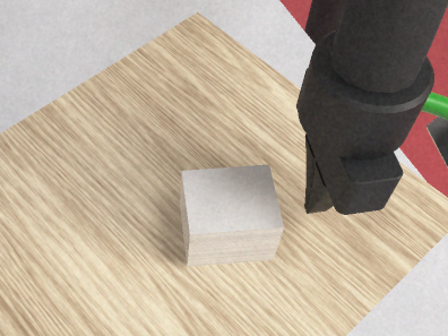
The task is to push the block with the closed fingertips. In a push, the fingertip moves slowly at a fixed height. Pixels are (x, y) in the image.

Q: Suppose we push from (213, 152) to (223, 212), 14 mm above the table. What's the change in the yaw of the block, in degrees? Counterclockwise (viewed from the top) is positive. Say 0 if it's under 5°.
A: 0
